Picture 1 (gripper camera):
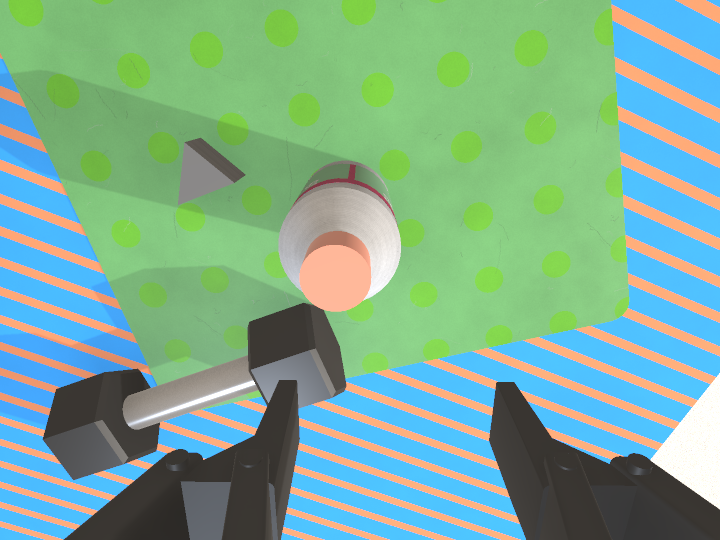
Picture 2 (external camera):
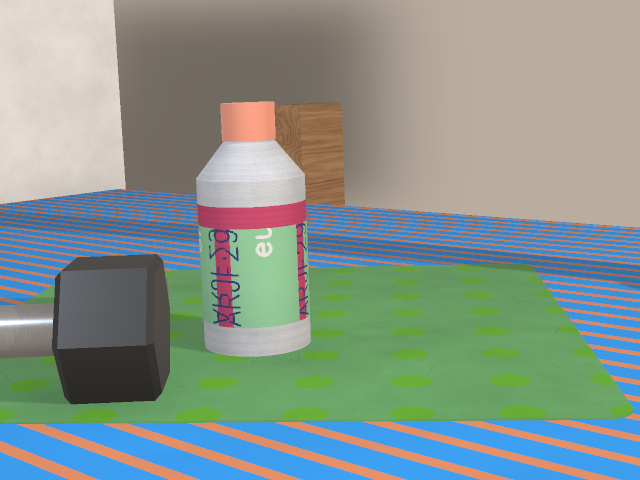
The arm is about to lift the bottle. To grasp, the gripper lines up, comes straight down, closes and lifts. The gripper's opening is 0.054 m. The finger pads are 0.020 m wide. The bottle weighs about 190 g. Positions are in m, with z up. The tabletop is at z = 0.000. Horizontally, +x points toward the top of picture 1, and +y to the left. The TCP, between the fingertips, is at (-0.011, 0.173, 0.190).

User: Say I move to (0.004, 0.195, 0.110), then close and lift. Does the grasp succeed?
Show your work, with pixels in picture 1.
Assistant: Open fingertips: (267, 264) and (394, 265)
Their height above the table: 0.110 m
Way in: clear.
The fingers overlap it by 0.018 m from their tips.
Width at the pads: 0.027 m
Once gripped, the pads press on it head-on.
Weight: about 190 g
Center of mass: (342, 227), 0.001 m horizontally from the middle of where it's gripped
The pads can hold that.
Answer: Yes.
